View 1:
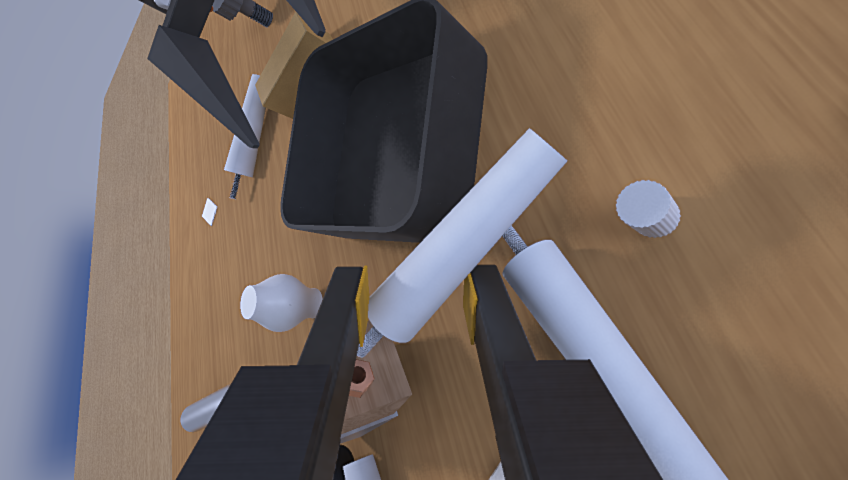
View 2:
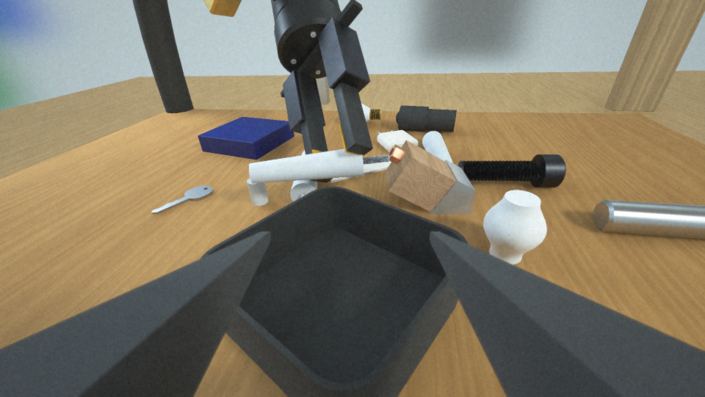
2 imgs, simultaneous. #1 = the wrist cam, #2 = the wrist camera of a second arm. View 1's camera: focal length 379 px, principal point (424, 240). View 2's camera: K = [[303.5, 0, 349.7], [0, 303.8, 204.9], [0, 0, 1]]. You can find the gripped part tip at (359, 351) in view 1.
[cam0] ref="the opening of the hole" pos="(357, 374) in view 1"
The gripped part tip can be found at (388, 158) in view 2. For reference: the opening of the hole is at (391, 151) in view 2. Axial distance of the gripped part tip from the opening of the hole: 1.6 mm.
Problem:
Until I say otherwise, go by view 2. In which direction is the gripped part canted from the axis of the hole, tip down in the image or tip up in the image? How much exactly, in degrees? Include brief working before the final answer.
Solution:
Tip at (388, 158)
50 mm back along its center line: (328, 165)
If it were straight, that would be at (334, 129)
The difference has a component of 34.2 px down in the image
At about 1.25 px/mm, that's 34.2 / 1.25 = 27.4 mm
Its back end leans asin(27.4 / 50) = 33° that way, so its tip points up in the image
Answer: up, 33 degrees

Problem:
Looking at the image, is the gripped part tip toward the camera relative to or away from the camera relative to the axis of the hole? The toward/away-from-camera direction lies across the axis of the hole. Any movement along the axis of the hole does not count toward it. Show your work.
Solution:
View 2: tip at (388, 158), hole at (391, 151)
View 1: tip at (359, 351), hole at (357, 374)
Let g be the gap along the axis, d the offset away from view 2's camera, and s the offset downward in view 2
s ≈ 5.8 mm
In view 2 it looks -0.4 mm out along the axis: 0.96 g + 0.27 d = -0.4
In view 1 it looks -2.8 mm across the axis (right is positive): 0.84 d + 0.55 s = -2.8
Solving: g = 1.6 mm, d = -7.1 mm
Answer: toward
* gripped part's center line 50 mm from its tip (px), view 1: (430, 273)
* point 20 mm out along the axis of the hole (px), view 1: (363, 359)
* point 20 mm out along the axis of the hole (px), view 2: (371, 140)
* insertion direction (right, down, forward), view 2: [0.88, 0.42, 0.23]
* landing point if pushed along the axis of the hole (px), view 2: (390, 159)
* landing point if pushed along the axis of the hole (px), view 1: (359, 353)
